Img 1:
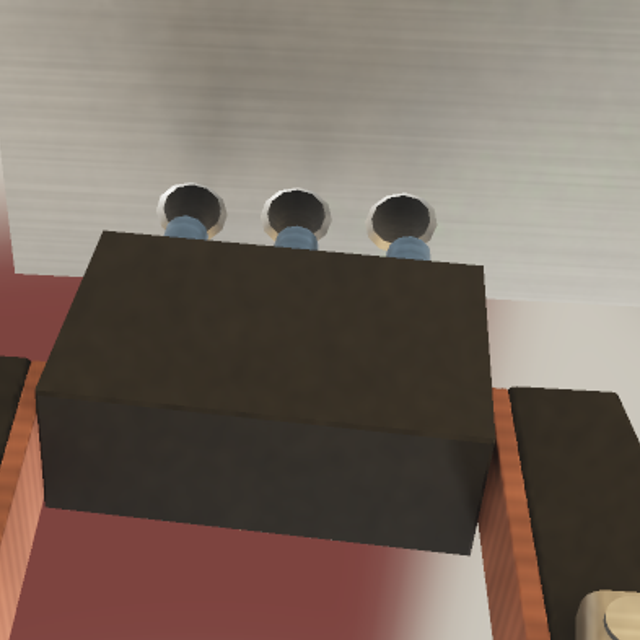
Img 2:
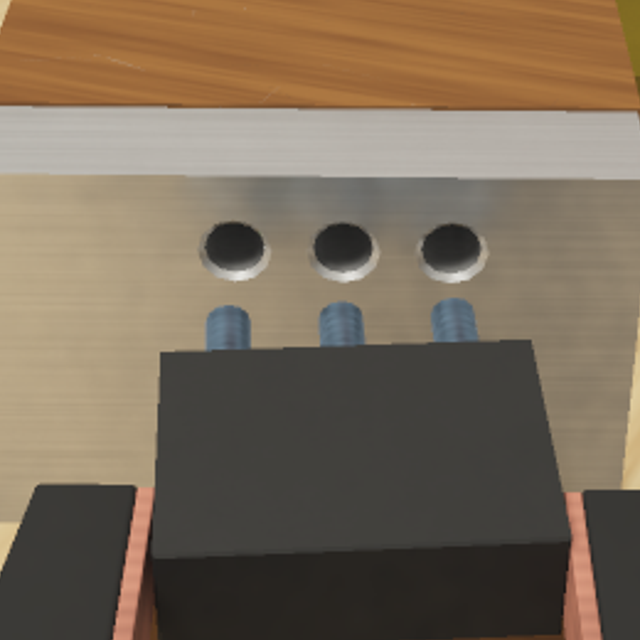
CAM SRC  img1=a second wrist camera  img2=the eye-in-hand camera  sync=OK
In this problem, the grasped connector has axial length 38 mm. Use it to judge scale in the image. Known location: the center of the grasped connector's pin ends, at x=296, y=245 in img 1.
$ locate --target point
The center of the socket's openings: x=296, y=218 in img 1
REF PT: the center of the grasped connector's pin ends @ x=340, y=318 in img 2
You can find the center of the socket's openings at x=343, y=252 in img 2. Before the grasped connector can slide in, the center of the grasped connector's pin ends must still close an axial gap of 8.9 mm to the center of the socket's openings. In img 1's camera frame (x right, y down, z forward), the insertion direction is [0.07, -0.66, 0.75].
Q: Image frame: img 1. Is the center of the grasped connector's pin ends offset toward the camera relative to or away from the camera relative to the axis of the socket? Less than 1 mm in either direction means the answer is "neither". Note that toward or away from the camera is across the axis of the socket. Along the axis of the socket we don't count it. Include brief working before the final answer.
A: Img 1: leading end at x=296, y=245, socket at x=296, y=218
Img 2: leading end at x=340, y=318, socket at x=343, y=252
Let g be the gap along the axis, d the offset away from img 1's camera, and s the offset to the right in img 1
s ≈ 0.2 mm
In img 1 it looks 2.9 mm out along the axis: 0.54 g + 0.84 d = 2.9
In img 2 it looks 7.1 mm out along the axis: 0.58 g - 0.82 d + 0.04 s = 7.1
Solving: g = 9.0 mm, d = -2.3 mm
Answer: toward
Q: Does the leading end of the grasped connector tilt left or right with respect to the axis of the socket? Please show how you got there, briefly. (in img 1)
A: Leading end at x=296, y=245
30 mm back along its center line: x=267, y=417
If it were straight, that would be at x=289, y=436
The difference has a component of 23.0 px left
At about 11.31 px/mm, that's 23.0 / 11.31 = 2.0 mm
Its back end leans asin(2.0 / 30) = 4° that way, so its leading end points right
Answer: right
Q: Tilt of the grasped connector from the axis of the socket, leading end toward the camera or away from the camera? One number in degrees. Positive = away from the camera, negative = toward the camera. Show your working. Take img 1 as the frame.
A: If it were straight, the grasped connector would be seen about 34° from end-on
It's seen about 31° from end-on
Its back end leans 34 - 31 = 3° toward the camera, so its leading end points away from the camera
Answer: 3
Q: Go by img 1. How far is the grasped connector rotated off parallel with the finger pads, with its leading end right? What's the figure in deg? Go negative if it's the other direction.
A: 4
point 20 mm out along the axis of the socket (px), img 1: x=292, y=326
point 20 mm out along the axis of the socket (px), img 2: x=339, y=367
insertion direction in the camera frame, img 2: [0.00, -0.51, 0.86]
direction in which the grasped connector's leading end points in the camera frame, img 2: [-0.07, -0.56, 0.83]
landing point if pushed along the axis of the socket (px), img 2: x=342, y=269
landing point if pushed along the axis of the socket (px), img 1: x=298, y=200
